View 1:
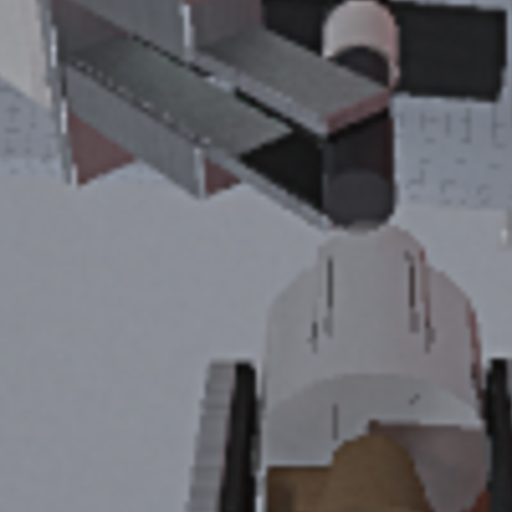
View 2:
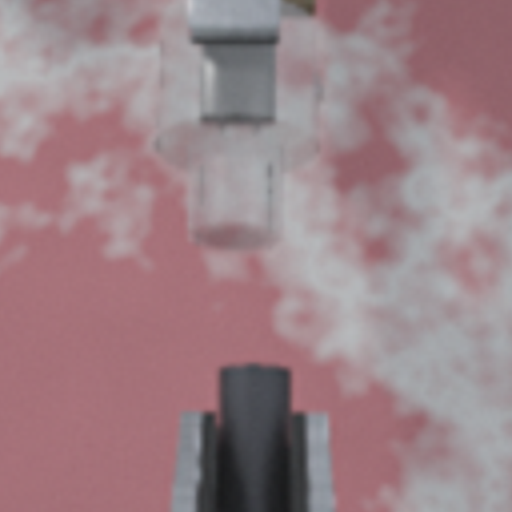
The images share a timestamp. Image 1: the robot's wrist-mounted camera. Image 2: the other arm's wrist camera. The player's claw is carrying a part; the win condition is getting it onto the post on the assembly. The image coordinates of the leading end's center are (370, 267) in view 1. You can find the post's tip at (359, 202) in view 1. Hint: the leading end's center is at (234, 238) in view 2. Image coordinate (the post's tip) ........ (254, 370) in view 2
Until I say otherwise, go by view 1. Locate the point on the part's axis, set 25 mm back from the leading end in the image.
(371, 367)
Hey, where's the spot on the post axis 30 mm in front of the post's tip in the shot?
(358, 303)
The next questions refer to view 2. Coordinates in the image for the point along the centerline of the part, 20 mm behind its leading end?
(236, 142)
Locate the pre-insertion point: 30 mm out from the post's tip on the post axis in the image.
(256, 214)
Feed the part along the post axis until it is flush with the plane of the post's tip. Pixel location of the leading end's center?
(232, 372)
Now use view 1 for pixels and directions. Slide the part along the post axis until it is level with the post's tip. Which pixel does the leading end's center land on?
(370, 182)
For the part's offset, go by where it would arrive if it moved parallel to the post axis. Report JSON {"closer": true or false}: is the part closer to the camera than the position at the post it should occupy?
{"closer": true}
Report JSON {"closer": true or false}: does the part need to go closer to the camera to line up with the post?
{"closer": false}
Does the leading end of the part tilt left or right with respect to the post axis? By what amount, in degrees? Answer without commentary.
0 deg
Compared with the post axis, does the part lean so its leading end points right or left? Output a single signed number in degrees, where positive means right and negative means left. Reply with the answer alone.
0
